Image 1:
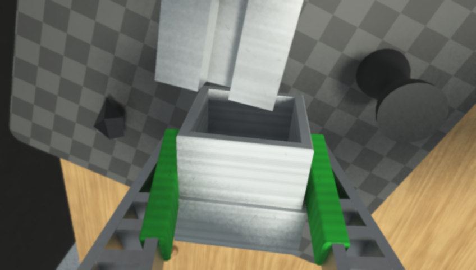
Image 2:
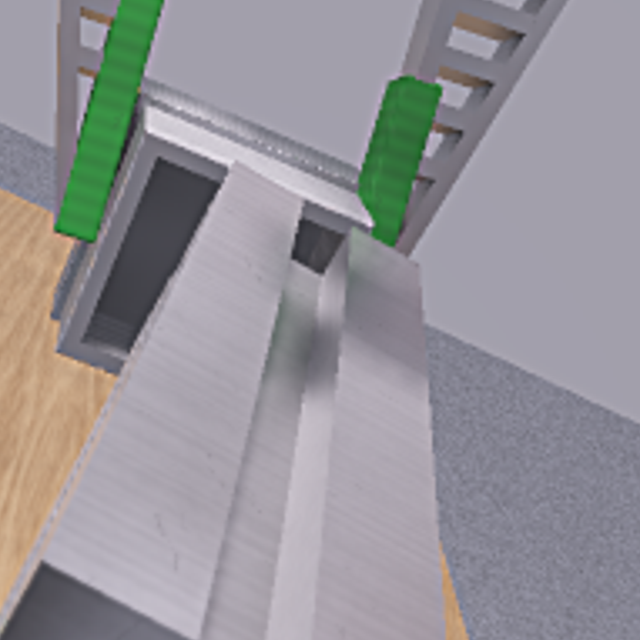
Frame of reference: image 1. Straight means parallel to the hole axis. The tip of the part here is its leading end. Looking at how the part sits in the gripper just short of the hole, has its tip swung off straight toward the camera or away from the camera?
Its tip has swung 1.8° toward the camera.
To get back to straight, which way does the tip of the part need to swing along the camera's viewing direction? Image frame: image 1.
Away from the camera
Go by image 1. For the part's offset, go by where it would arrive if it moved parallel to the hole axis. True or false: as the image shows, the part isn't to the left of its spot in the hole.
False
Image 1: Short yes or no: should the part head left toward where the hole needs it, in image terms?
No
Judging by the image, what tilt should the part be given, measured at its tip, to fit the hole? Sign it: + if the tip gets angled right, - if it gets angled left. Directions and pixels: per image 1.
7.8°
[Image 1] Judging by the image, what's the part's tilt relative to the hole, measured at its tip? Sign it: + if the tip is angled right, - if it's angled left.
-7.8°
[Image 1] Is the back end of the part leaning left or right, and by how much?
Right, 7.8°
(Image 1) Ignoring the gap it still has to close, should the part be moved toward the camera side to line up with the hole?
No
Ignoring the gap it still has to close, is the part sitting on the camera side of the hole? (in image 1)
Yes
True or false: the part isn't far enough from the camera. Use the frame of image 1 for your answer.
True
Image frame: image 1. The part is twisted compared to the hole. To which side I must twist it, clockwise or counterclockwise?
Counterclockwise
